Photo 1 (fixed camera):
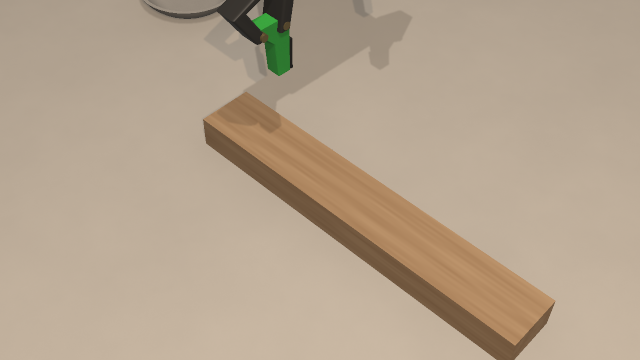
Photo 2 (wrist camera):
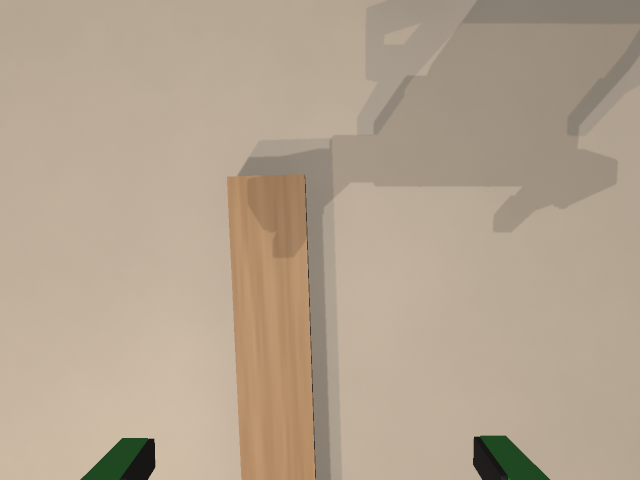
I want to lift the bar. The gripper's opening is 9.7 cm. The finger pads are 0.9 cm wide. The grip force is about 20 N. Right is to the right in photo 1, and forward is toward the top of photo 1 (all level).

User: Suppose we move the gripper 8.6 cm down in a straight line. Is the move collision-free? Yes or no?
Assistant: Yes
